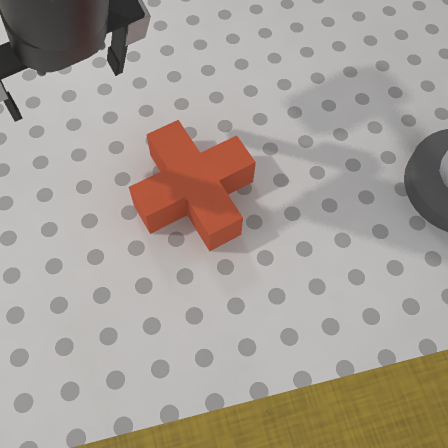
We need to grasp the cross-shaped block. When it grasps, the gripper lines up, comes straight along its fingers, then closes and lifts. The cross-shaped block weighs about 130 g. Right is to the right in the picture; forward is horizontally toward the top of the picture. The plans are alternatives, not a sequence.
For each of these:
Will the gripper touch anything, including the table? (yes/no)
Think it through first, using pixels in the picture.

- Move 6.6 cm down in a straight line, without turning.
Path of the gripper's tip: (65, 88) to (85, 143)
Height above the table: 8.7 cm to 2.1 cm
Nothing is in the way.
Answer: no

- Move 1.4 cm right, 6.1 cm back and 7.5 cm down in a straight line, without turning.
Path of the gripper's tip: (65, 88) to (97, 218)
Height above the table: 8.7 cm to 1.2 cm
After 8.2 cm, a finger hits the cross-shaped block at (139, 182).
Answer: yes
